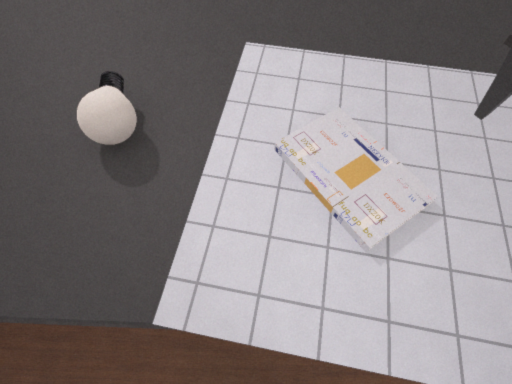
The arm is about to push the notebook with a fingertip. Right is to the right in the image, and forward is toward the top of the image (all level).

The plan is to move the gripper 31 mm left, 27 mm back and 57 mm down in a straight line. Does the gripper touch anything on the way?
No.
